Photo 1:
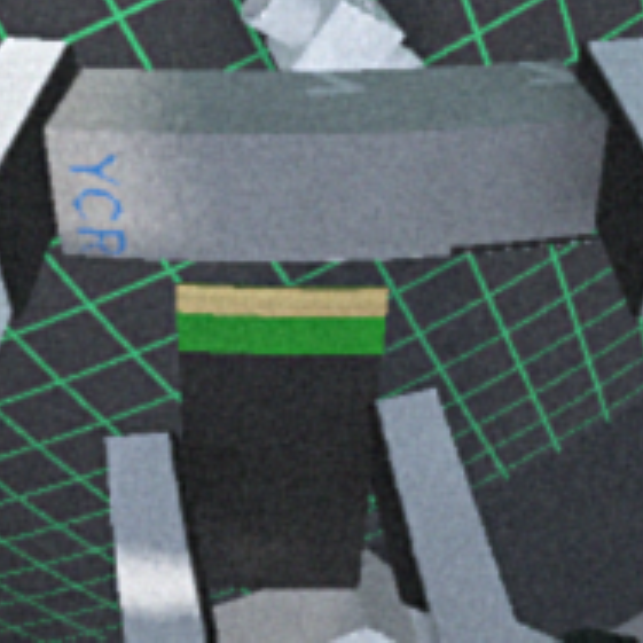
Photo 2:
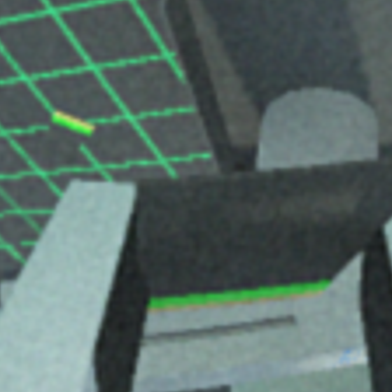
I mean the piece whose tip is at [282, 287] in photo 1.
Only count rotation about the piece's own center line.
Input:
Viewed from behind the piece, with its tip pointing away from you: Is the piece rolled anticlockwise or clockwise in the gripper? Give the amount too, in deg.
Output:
anticlockwise, 9°

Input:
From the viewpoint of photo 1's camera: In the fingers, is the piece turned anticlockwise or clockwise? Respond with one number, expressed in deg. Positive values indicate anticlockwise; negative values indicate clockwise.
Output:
-9

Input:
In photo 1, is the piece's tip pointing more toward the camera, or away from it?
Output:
toward
